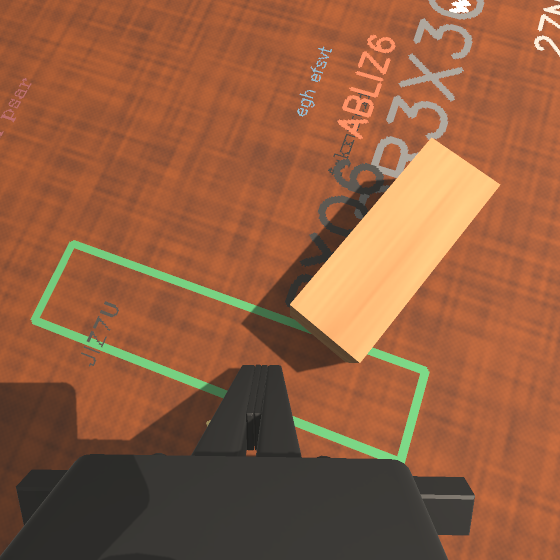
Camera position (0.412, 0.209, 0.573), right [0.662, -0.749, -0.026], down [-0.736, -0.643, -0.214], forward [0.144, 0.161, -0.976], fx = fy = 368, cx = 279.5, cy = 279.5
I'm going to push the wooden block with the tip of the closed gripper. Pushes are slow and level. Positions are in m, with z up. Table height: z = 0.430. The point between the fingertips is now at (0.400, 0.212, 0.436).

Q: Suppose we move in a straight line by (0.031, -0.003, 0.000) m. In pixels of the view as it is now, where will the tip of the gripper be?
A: (323, 319)

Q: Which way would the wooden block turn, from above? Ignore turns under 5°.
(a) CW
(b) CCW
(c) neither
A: c
